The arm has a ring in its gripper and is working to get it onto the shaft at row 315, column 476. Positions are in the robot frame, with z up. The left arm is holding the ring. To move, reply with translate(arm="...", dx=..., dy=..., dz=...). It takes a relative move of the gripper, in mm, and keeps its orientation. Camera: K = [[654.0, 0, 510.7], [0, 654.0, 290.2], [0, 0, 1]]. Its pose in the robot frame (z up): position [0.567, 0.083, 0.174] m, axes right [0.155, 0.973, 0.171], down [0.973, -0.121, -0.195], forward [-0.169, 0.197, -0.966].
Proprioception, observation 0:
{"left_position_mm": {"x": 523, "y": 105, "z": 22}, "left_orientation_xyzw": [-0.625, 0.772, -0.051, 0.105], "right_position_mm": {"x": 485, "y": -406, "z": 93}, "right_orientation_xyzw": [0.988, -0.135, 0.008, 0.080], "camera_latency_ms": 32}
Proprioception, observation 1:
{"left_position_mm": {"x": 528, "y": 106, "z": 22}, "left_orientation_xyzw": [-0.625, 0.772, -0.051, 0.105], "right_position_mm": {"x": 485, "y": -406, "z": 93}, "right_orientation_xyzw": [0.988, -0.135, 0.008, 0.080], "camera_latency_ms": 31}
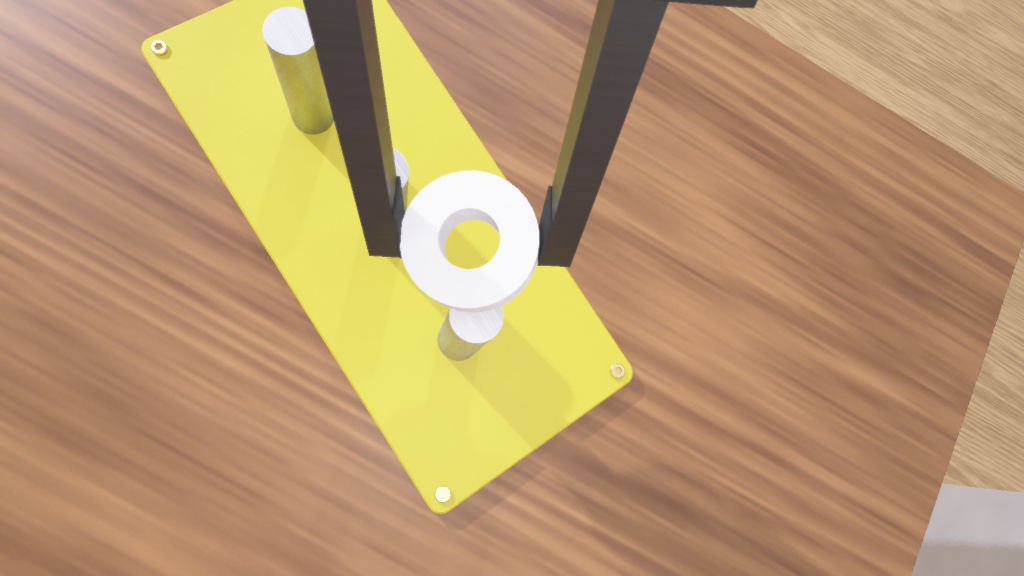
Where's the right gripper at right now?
{"x": 485, "y": -406, "z": 93}
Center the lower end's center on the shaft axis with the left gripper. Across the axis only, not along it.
translate(arm="left", dx=16, dy=-1, dz=0)
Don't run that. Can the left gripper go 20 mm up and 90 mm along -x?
translate(arm="left", dx=-90, dy=0, dz=20)
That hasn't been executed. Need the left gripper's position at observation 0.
{"x": 523, "y": 105, "z": 22}
